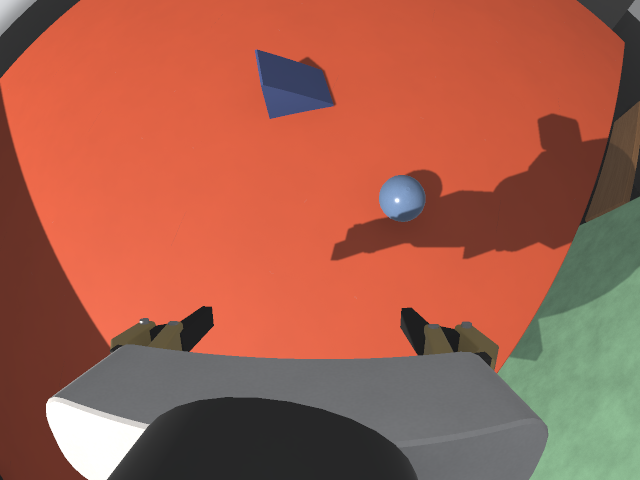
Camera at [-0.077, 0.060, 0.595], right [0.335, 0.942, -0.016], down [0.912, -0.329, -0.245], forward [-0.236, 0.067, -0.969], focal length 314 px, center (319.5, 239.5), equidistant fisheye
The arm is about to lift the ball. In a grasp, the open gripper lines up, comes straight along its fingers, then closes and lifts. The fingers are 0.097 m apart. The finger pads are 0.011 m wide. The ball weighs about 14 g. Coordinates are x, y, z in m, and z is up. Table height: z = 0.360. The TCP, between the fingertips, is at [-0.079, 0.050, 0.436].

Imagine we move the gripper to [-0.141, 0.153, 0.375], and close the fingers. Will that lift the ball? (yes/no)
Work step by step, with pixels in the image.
Open fingertips: [347, 193] and [466, 196]
Their height above the table: 0.015 m
Way in: clear.
The fingers overlap it by 0.022 m from their tips.
Width at the pads: 0.035 m
Once gripped, the pads press on it head-on.
Weight: about 14 g
Center of mass: [402, 198]
The pads can hold that.
Answer: yes

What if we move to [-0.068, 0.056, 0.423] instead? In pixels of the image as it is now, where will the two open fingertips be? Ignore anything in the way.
[235, 334] and [411, 334]

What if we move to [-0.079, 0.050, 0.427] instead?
[219, 317] and [396, 318]

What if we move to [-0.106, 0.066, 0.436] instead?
[225, 260] and [409, 259]

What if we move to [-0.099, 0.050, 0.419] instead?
[213, 285] and [381, 286]
